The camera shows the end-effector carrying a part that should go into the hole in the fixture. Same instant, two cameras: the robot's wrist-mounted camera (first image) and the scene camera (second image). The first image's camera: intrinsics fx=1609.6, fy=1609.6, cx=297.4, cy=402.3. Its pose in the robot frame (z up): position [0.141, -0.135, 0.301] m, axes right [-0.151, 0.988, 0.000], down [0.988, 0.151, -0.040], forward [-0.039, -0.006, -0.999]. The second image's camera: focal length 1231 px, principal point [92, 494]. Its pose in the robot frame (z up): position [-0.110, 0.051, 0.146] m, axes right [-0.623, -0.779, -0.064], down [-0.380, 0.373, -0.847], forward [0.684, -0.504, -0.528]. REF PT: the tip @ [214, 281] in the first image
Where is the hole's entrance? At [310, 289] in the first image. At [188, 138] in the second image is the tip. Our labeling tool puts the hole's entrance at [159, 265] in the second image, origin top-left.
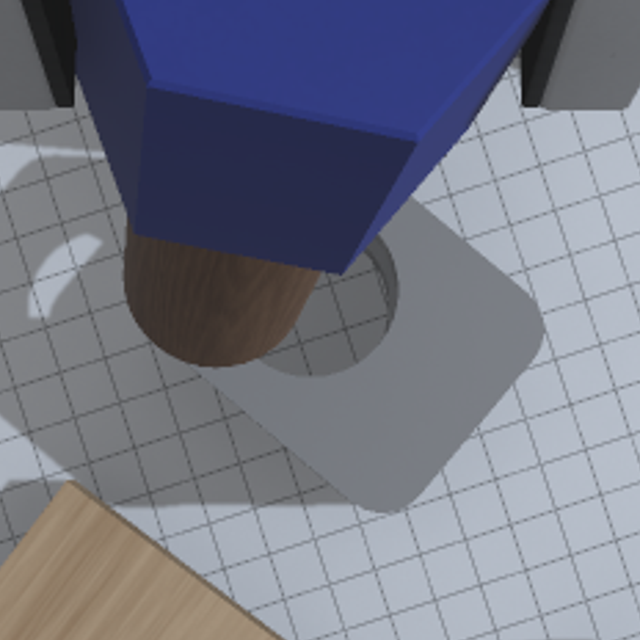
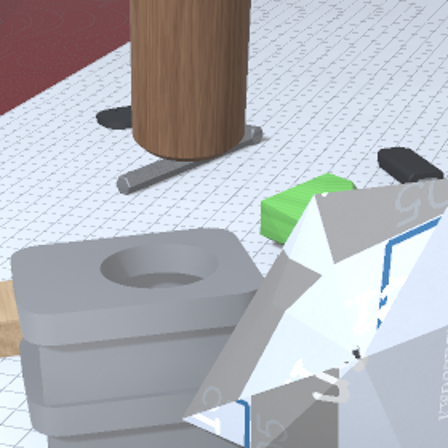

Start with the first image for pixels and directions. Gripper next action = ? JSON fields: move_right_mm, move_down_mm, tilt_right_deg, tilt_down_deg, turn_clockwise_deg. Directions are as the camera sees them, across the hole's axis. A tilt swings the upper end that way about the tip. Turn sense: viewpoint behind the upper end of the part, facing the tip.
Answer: {"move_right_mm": 14.7, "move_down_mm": -1.8, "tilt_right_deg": -7, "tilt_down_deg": 8, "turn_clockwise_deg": 0}
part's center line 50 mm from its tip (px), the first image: [244, 174]
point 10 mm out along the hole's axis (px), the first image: [311, 282]
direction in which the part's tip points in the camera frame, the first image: [-0.12, 0.18, 0.98]
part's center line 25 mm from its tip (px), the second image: [189, 38]
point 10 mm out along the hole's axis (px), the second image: [157, 226]
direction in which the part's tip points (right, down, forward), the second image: [0.04, 0.73, 0.68]
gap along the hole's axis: 27.5 mm
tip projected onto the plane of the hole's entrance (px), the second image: [190, 245]
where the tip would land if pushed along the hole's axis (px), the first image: [222, 300]
